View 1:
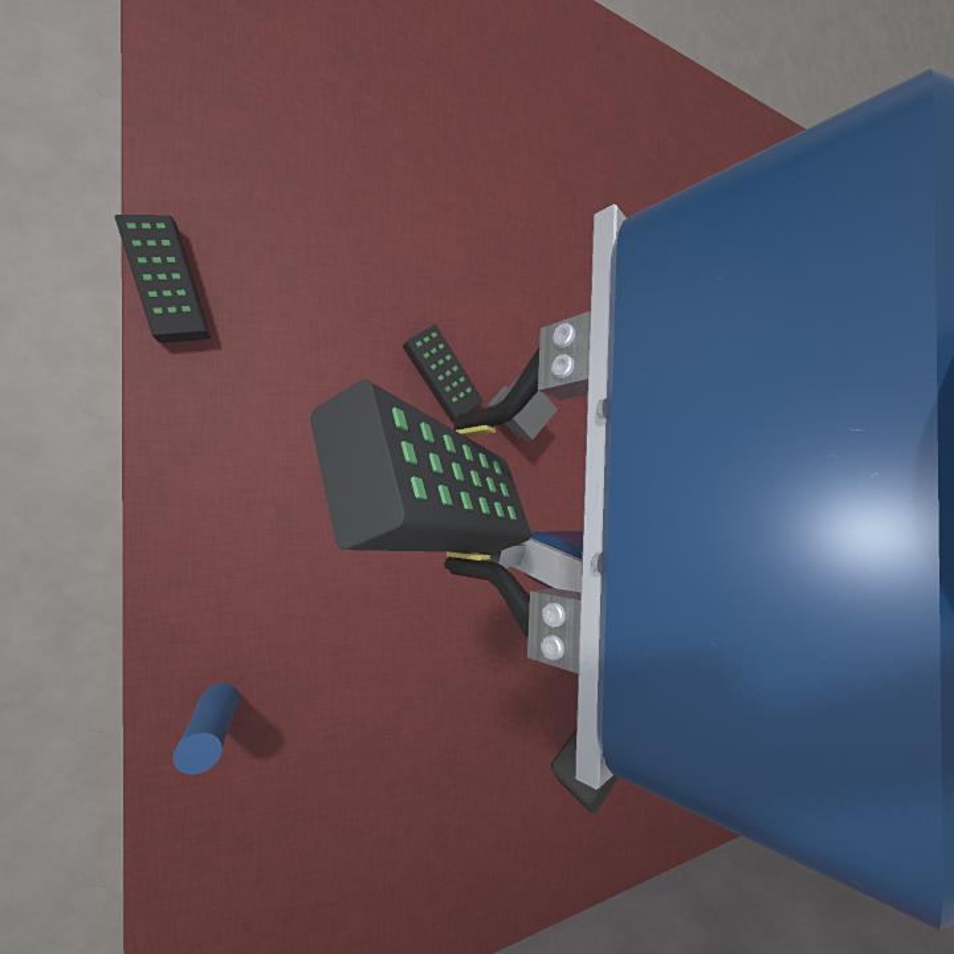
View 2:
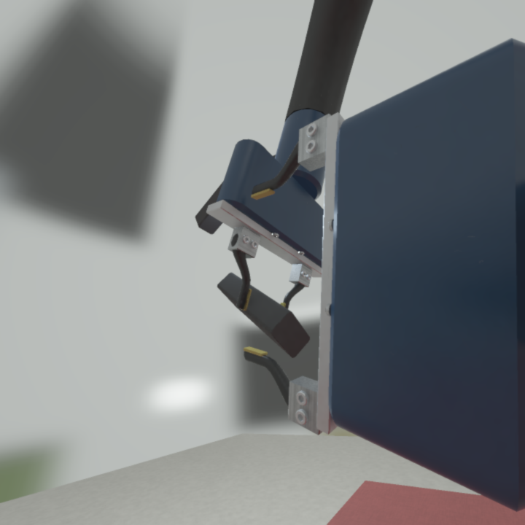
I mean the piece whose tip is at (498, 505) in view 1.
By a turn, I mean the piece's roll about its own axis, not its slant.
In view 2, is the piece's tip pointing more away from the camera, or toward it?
Toward
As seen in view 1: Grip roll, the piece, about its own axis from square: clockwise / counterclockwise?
Counterclockwise
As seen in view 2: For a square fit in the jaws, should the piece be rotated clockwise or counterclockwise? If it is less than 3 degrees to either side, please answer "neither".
Counterclockwise
